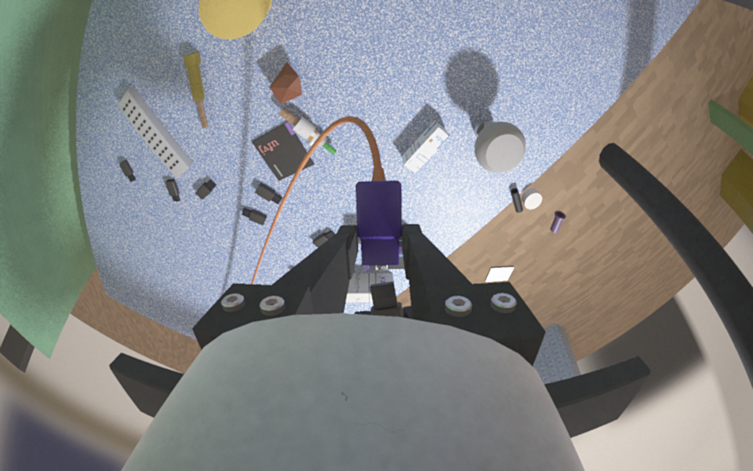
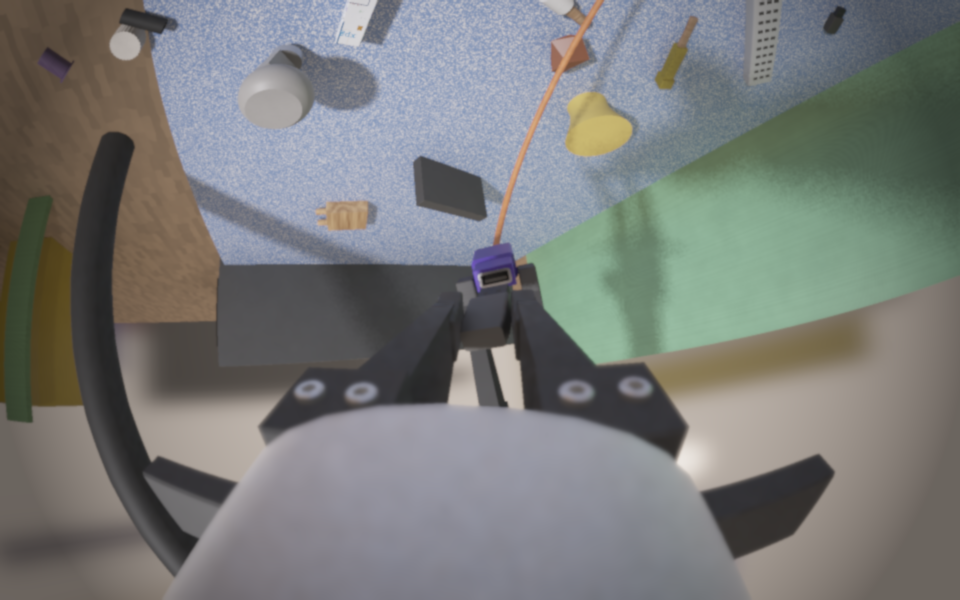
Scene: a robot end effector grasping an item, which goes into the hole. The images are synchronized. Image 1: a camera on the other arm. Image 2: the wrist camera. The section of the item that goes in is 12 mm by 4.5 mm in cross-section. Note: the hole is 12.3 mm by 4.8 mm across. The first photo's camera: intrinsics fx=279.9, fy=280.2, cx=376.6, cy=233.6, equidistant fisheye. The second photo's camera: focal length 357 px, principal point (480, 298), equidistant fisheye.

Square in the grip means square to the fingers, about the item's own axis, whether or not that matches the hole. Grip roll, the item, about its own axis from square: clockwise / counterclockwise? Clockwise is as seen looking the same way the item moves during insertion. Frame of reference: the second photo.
counterclockwise

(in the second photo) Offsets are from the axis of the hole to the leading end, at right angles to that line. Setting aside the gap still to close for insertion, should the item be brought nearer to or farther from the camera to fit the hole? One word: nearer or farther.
nearer

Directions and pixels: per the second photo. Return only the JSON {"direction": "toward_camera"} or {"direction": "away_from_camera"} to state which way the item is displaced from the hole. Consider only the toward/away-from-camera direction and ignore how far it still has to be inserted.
{"direction": "away_from_camera"}

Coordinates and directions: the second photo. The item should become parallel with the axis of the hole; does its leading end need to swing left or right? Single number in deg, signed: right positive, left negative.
-7

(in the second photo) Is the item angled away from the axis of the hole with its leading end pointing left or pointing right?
right

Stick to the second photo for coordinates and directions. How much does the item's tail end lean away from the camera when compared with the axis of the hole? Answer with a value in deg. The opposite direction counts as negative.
+8

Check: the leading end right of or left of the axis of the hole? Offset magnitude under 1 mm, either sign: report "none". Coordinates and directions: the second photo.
none

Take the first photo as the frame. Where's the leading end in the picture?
(381, 283)

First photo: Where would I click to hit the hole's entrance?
(380, 262)

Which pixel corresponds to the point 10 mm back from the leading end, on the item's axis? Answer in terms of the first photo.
(385, 302)

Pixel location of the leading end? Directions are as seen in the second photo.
(495, 290)

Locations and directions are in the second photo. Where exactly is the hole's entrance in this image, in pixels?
(495, 278)

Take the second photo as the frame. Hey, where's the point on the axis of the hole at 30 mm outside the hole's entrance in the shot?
(495, 302)

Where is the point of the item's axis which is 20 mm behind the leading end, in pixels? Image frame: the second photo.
(488, 315)

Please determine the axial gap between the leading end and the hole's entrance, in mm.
10.5

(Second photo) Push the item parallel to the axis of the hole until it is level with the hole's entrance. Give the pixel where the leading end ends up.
(495, 282)

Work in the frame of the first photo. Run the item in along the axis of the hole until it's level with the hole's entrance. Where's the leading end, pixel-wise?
(381, 263)

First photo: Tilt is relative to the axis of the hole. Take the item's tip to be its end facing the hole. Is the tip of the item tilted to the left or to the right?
The tip is tilted to the left.

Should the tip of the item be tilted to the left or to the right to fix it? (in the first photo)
The tip should be tilted to the right.
